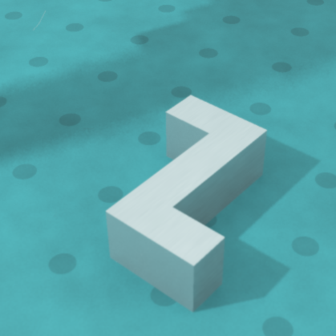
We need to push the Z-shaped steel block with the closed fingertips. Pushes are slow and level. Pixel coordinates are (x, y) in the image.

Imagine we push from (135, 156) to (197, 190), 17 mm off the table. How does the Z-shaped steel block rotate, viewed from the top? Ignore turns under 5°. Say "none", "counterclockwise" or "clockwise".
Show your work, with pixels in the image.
In the image, it goes mostly right.
The center of mass is at (191, 191). Projected to the push's height, it's at (191, 186).
The push's line passes through the center of mass.
Pushing right, through the center of mass, slides it with almost no turn.
Answer: none
